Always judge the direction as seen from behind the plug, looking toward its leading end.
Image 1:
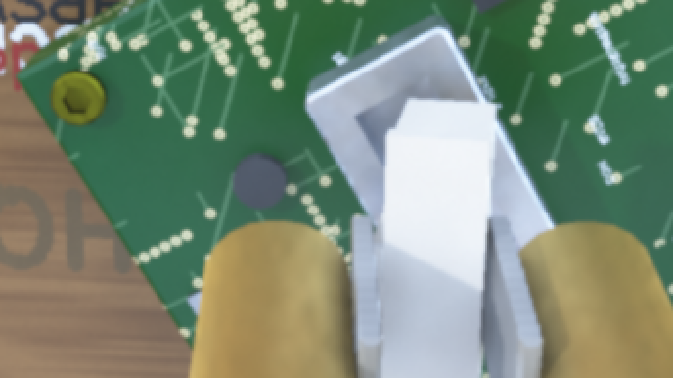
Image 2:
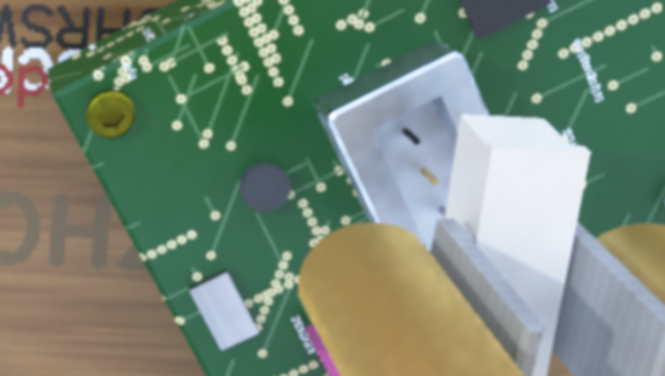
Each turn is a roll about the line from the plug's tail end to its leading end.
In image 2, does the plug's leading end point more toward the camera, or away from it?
away

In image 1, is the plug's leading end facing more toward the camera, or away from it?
away
